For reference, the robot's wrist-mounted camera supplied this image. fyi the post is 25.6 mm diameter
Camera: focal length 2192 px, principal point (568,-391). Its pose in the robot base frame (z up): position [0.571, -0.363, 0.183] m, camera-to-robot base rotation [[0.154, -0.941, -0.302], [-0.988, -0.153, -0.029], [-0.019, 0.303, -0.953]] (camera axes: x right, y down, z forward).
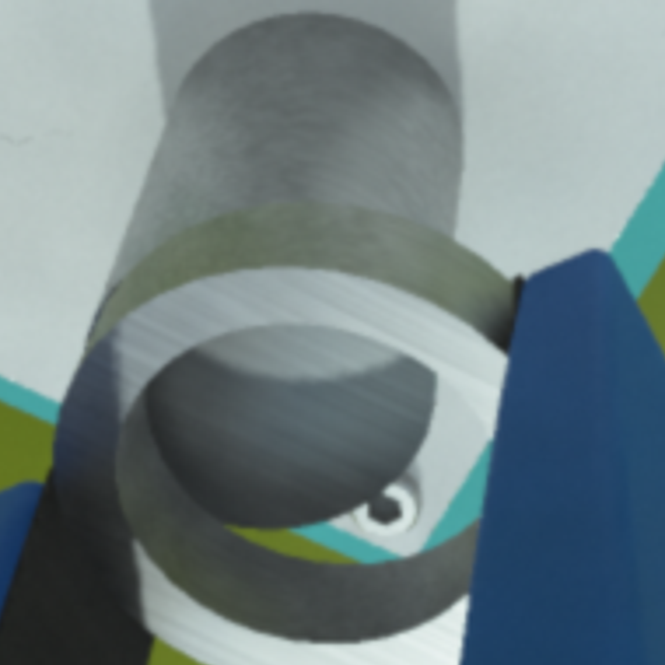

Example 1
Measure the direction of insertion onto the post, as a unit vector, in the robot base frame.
[0.00, 0.00, -1.00]
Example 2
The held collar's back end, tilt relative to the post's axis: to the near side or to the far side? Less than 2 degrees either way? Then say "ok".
Far side
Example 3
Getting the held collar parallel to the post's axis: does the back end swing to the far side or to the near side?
Near side
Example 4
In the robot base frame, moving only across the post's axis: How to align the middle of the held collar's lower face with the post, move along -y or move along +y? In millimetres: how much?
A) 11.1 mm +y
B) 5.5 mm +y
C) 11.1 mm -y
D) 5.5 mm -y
B
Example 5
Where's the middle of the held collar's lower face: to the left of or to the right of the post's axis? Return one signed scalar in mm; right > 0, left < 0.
5.5
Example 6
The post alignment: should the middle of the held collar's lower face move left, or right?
Left
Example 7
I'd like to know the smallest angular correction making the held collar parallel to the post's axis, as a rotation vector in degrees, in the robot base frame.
[3, 2, 0]
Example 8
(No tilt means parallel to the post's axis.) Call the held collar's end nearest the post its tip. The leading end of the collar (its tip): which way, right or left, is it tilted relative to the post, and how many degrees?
Right, 3°
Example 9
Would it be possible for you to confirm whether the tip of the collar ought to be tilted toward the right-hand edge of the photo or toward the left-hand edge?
It ought to be tilted toward the left-hand edge.
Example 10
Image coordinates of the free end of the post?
(258,383)
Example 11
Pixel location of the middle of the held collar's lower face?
(330,412)
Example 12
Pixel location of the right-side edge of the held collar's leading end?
(574,470)
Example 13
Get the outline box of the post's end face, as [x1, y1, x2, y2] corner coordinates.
[82, 231, 434, 528]
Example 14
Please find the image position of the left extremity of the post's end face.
(84,349)
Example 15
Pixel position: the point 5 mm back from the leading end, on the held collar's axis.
(317,461)
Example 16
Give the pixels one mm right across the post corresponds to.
13.9
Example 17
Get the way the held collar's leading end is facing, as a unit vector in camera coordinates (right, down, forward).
[0.08, -0.33, 0.94]
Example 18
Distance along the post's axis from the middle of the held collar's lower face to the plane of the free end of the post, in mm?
2.4 mm
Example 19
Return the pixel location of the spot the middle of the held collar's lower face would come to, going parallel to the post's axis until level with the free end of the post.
(334,391)
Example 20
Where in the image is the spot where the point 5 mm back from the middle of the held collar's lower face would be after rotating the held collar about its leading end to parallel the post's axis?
(321,460)
